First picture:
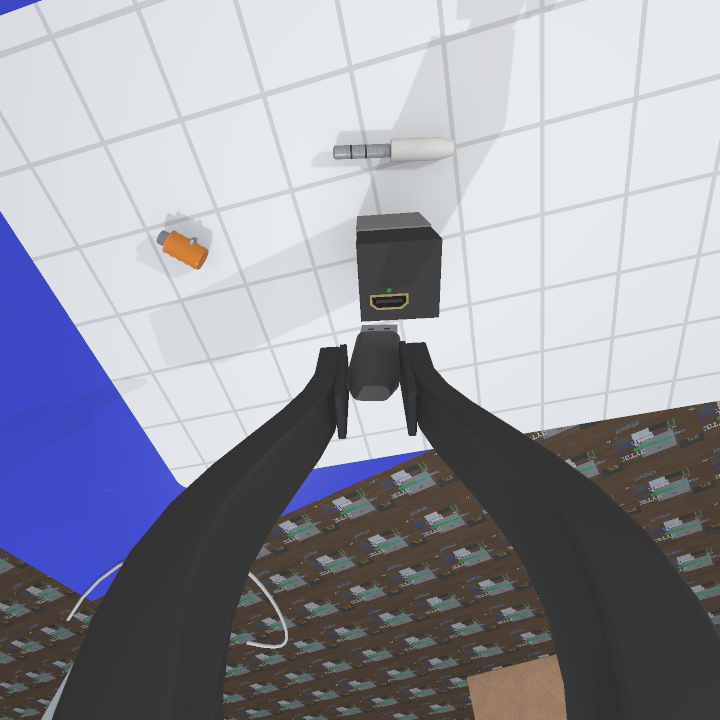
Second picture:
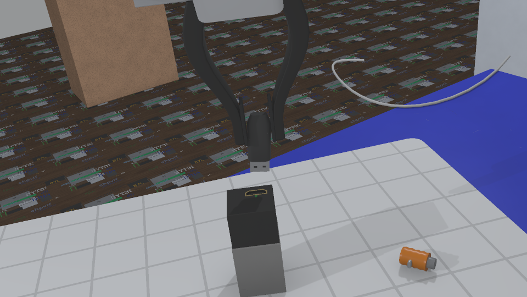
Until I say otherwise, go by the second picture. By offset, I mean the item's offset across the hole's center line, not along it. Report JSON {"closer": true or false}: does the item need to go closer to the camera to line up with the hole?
{"closer": true}
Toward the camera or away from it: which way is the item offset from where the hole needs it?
Away
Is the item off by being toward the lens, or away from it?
Away from the lens, 6.0 mm.
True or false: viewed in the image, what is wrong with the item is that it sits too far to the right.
True
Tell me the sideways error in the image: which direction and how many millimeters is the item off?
Right, 5.0 mm
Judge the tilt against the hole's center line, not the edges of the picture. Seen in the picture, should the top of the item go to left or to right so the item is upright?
left
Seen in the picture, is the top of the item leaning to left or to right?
right
